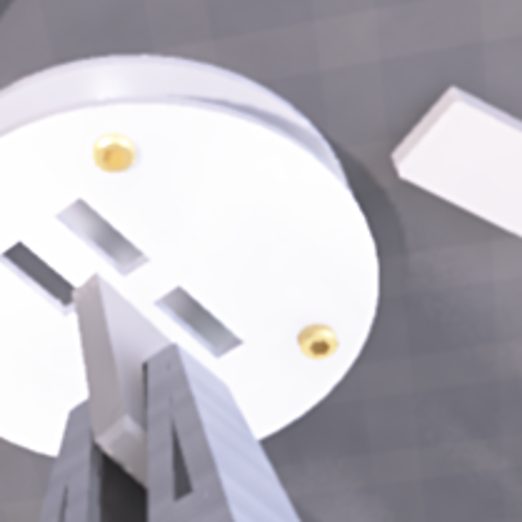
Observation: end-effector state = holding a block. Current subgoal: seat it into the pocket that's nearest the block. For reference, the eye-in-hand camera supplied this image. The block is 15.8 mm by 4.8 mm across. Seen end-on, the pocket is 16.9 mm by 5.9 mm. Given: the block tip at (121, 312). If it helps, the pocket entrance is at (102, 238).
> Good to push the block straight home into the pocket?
Not yet. Swing the block's tail end 5 deg left and 13 deg away from the camera, pivoting on its tip. Move the block 2.0 mm left and 2.7 mm toward the camera. Then slide it straight in.
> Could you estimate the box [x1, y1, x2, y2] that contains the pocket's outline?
[51, 195, 152, 279]
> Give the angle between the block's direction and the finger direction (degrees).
14
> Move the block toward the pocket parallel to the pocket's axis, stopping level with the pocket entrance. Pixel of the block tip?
(116, 250)
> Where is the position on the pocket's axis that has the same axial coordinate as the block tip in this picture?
(106, 299)
